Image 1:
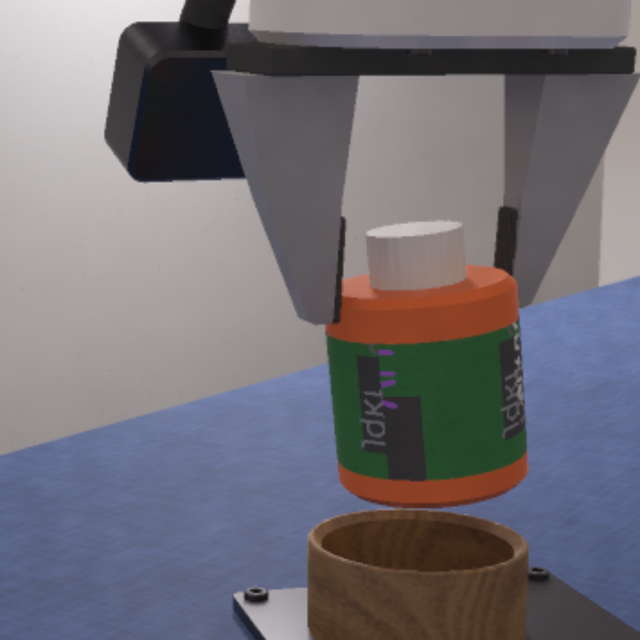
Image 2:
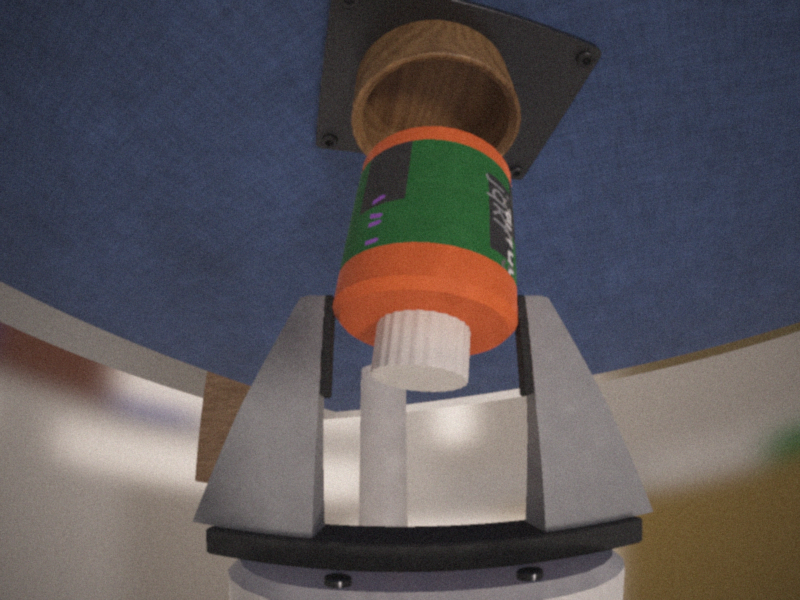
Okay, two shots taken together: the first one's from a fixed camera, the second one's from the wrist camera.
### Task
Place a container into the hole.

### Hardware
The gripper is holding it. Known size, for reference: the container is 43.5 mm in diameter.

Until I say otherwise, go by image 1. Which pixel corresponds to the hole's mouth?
(416, 538)

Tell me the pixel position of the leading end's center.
(432, 480)

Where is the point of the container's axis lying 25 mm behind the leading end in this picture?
(425, 377)

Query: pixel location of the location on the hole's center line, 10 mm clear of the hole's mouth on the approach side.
(417, 498)

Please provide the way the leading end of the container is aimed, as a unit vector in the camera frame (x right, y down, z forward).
[0.12, 0.97, 0.21]

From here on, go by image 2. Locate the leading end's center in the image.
(436, 179)

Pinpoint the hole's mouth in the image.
(437, 126)

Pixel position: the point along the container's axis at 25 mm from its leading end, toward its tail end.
(430, 248)

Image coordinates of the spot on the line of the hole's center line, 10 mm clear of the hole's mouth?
(439, 147)

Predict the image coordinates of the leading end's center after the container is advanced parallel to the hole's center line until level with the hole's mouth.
(433, 143)

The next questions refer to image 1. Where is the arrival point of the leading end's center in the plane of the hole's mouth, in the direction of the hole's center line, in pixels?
(431, 546)

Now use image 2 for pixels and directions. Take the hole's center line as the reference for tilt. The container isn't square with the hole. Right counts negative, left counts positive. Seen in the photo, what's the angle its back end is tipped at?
6.4°

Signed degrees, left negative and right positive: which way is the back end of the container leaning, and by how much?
-6.4°

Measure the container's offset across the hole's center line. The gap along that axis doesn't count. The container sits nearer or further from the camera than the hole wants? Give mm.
Further, 7 mm.

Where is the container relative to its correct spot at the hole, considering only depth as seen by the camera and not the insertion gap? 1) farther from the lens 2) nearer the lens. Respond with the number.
1
